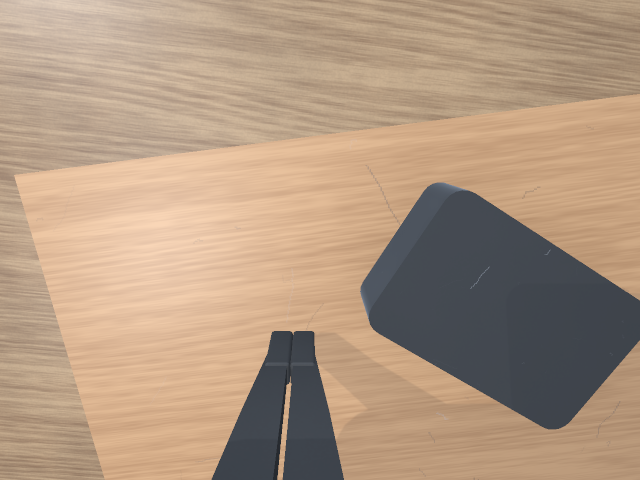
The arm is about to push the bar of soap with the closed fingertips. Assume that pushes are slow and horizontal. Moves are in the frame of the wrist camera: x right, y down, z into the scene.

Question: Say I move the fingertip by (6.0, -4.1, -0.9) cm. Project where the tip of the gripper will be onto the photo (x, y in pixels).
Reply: (458, 232)

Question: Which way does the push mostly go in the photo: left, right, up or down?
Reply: right

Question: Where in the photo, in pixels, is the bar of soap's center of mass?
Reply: (495, 304)

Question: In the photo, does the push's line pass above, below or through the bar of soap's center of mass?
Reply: Above it

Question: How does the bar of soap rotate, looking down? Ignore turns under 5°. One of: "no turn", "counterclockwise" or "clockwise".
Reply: clockwise
